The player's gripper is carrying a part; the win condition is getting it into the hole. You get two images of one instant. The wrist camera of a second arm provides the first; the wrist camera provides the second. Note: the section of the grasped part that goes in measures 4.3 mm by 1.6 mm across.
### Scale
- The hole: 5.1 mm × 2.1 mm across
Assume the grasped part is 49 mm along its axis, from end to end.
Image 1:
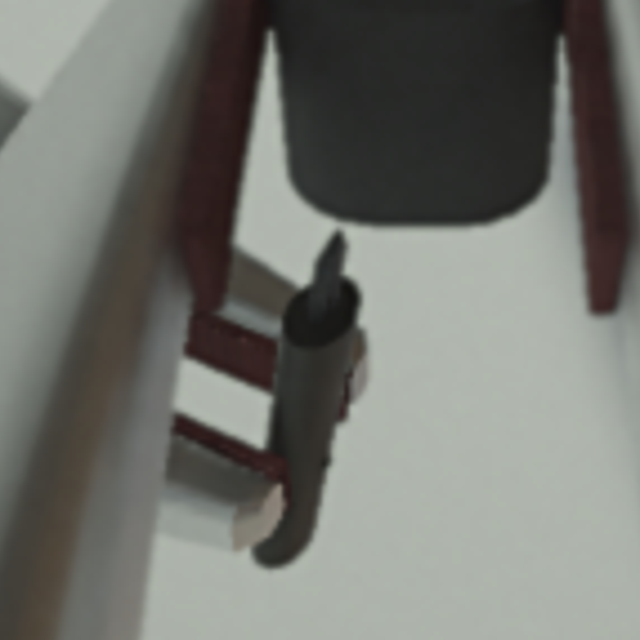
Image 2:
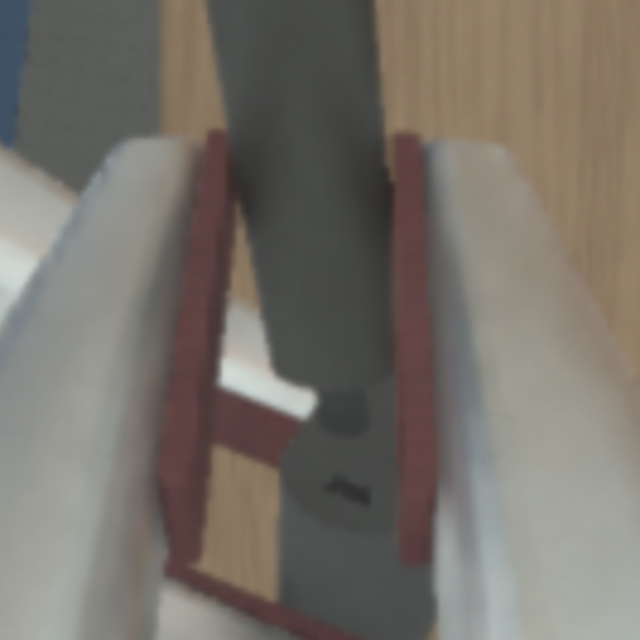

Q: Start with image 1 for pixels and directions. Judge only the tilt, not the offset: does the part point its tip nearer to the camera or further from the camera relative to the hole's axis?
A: further

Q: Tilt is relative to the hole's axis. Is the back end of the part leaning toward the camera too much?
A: Yes

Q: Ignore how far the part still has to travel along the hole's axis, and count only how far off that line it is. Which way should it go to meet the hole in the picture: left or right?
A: Right

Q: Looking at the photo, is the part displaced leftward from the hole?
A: Yes

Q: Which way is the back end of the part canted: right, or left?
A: It's canted left.

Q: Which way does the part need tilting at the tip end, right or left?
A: Left

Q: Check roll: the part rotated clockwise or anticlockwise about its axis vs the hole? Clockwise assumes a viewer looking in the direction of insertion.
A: anticlockwise
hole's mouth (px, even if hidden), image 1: (347, 164)
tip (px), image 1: (336, 233)
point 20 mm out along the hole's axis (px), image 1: (358, 318)
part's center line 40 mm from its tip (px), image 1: (291, 492)
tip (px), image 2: (347, 434)
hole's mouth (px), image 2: (349, 489)
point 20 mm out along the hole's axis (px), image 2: (360, 325)
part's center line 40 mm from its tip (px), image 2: (298, 74)
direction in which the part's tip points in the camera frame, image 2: [0.01, 0.71, 0.70]
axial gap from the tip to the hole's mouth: 8.4 mm
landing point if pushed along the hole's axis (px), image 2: (343, 498)
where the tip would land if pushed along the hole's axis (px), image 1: (331, 164)
